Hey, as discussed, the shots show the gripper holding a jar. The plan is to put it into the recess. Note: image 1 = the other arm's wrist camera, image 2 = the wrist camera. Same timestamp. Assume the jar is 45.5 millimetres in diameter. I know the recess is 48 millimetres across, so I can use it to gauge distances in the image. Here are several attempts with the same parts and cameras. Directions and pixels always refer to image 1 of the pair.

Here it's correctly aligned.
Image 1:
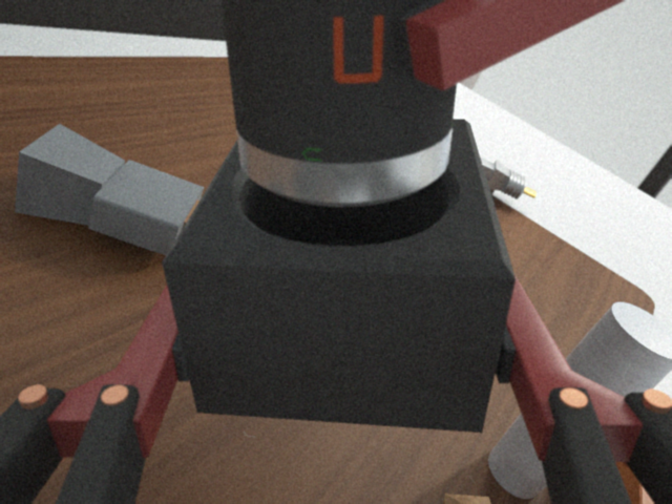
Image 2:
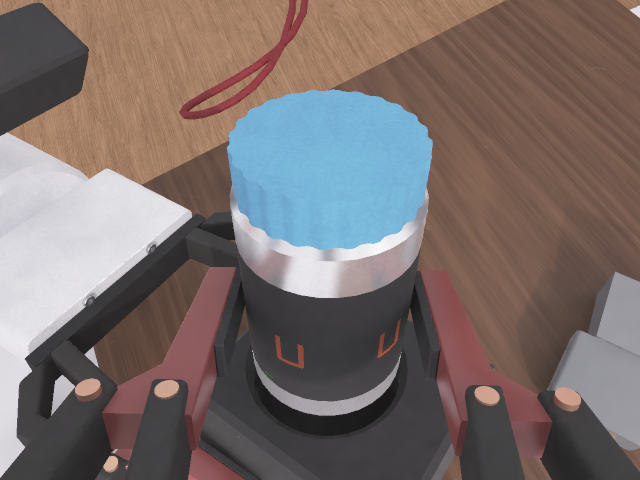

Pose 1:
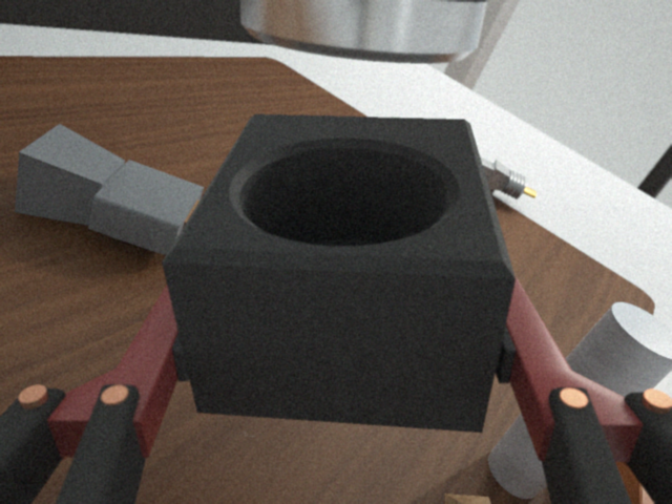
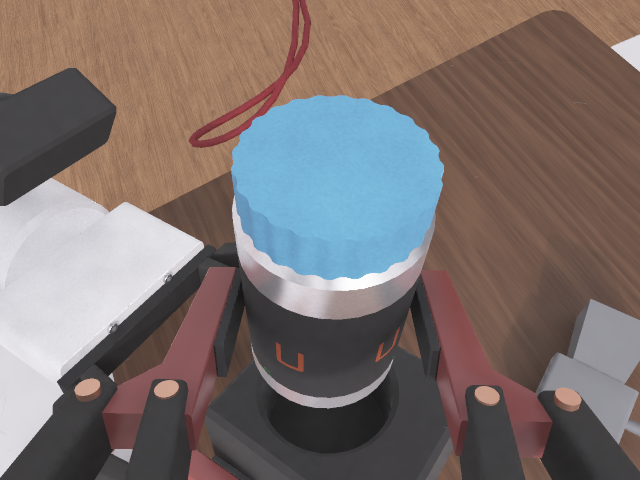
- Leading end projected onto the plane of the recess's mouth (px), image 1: (356, 183)
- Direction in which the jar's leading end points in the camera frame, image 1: [-0.09, 0.87, 0.48]
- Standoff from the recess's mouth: 30.8 mm

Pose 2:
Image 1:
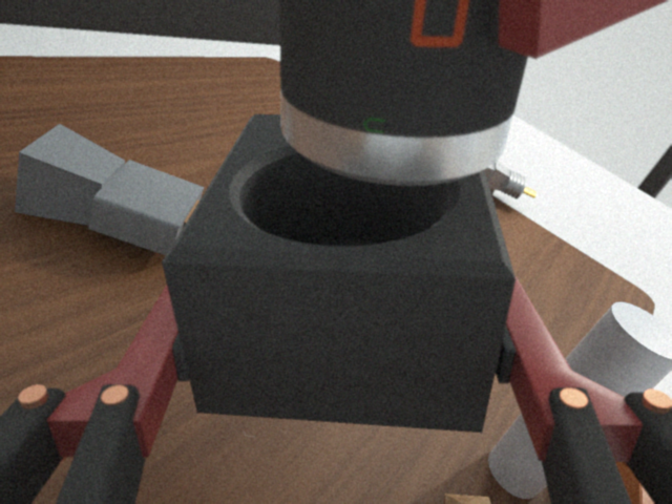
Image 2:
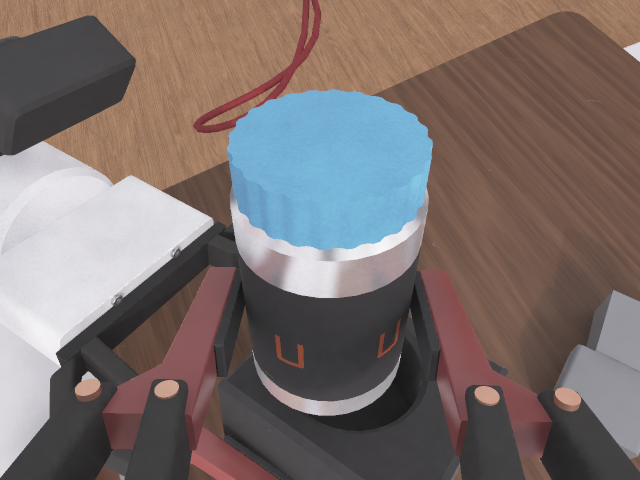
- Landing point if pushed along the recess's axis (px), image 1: (388, 193)
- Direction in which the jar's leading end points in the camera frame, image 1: [-0.05, 0.81, 0.58]
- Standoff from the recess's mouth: 13.2 mm

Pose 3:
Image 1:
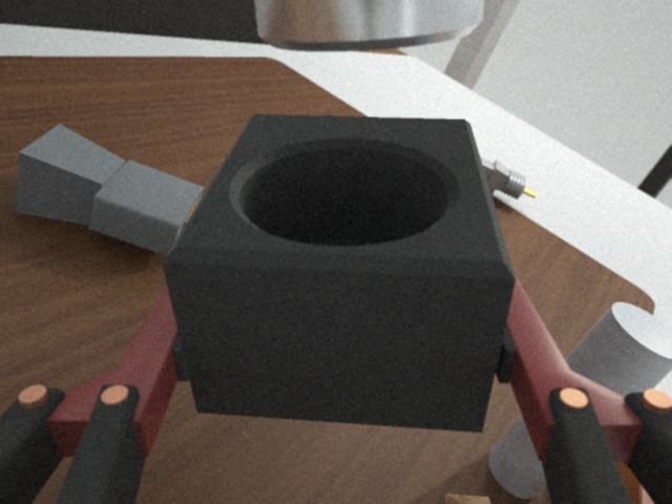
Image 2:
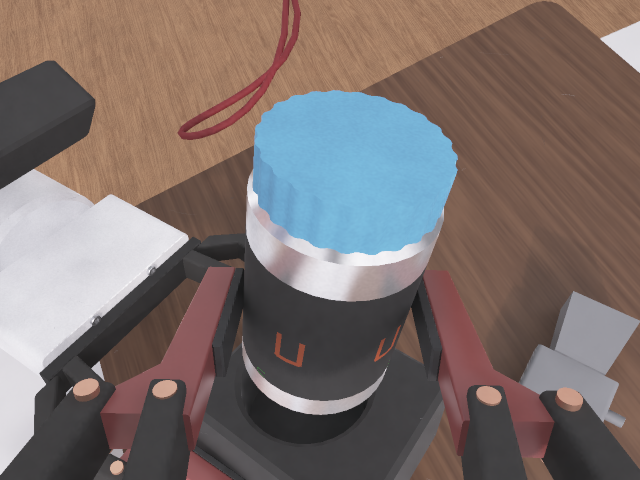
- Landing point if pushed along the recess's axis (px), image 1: (366, 168)
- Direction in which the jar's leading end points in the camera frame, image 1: [0.07, 0.88, 0.47]
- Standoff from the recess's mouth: 30.4 mm

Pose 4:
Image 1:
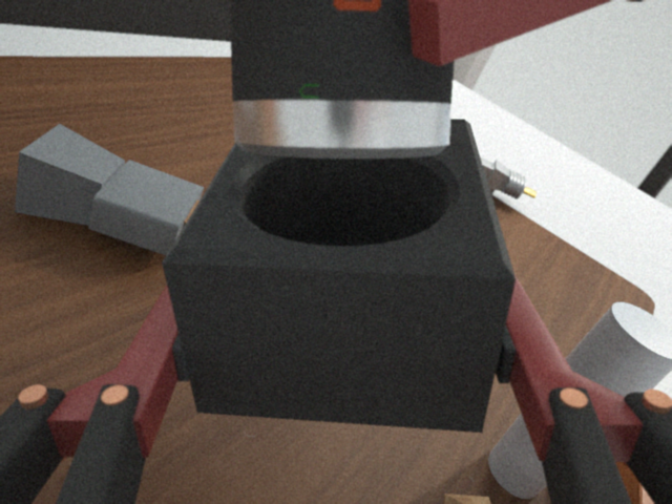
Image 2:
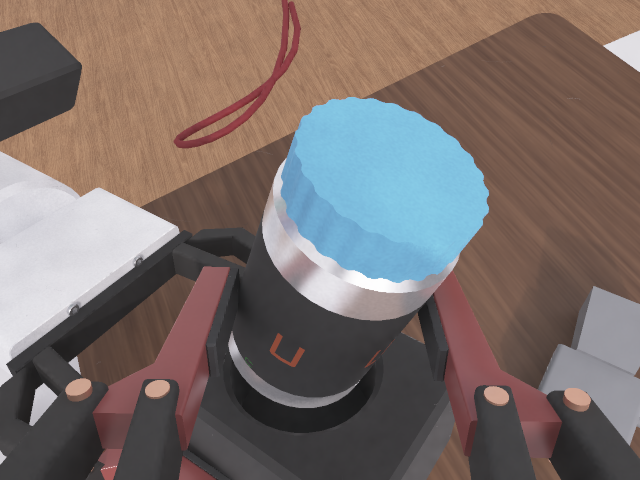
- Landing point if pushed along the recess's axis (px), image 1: (341, 187)
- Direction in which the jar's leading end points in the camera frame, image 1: [-0.01, 0.97, 0.24]
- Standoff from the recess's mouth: 8.9 mm
